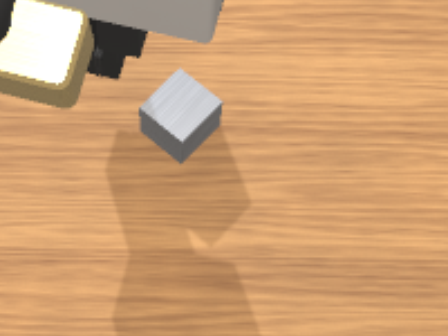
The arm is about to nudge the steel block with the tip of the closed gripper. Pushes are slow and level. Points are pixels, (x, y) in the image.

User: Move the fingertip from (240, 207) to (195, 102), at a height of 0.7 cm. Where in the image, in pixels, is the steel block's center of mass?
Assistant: (180, 116)

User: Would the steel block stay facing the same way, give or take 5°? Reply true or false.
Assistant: false
